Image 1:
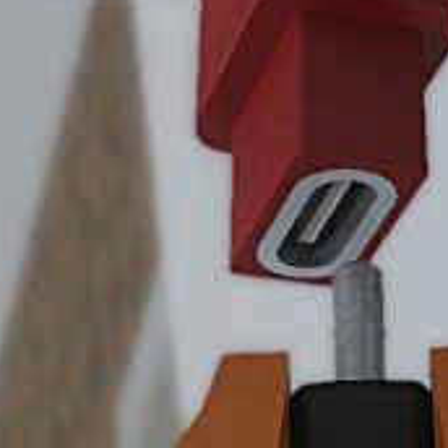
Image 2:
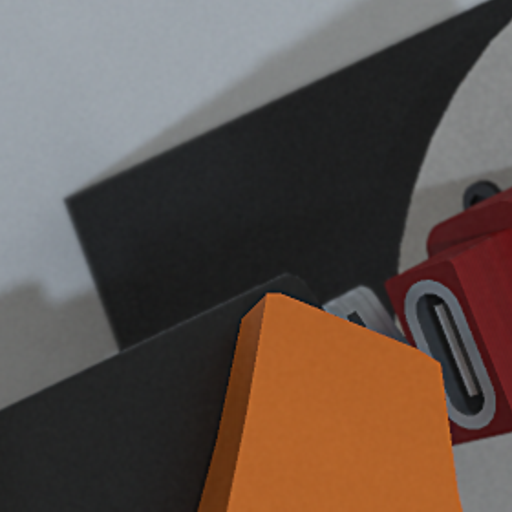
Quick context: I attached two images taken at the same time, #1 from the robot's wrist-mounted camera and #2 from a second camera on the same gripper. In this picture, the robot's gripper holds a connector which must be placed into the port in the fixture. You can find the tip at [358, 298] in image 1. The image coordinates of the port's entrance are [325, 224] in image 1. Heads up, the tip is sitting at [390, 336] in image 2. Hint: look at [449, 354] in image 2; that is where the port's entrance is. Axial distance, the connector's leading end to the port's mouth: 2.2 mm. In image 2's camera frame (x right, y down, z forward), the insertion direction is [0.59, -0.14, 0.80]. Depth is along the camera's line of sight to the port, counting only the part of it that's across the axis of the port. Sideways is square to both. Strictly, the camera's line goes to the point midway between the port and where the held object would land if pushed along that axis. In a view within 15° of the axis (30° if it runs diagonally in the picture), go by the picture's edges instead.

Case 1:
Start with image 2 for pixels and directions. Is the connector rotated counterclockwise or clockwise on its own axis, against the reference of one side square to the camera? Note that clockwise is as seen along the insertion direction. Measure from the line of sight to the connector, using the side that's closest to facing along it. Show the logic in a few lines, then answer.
Across its tip, its midline runs from [357, 288] to [425, 385]
Square to the camera, that would run from [362, 284] to [419, 389]
So it's rolled about 9° counterclockwise
Answer: Counterclockwise

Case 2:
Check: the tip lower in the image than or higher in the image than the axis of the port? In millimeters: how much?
3.1 mm higher

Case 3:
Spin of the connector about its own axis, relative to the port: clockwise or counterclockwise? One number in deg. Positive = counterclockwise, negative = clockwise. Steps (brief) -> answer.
Across its tip, its midline runs from [357, 288] to [425, 385]
Matched to the port, that would run from [369, 281] to [412, 391]
So it's rolled about 19° counterclockwise
Answer: 19

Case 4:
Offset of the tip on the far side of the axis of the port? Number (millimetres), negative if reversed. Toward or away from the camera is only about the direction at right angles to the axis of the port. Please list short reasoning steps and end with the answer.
Image 2: tip at [390, 336], port at [449, 354]
Image 1: tip at [358, 298], port at [325, 224]
Let g be the gap along the axis, d the offset away from image 2's camera, and s the offset downward in image 2
s ≈ -3.1 mm
In image 2 it looks 2.9 mm out along the axis: 0.66 g + 0.75 d + 0.02 s = 2.9
In image 1 it looks 1.6 mm across the axis (right is positive): 0.99 d + 0.12 s = 1.6
Solving: g = 2.2 mm, d = 2.0 mm
Answer: 2.0
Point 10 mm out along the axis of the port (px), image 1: [327, 425]
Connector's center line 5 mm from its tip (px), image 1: [360, 396]
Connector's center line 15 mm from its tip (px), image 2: [246, 420]
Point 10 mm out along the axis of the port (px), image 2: [362, 409]
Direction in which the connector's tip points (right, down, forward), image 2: [0.59, -0.14, 0.80]
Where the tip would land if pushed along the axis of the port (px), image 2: [409, 325]
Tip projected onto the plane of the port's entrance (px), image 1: [357, 257]
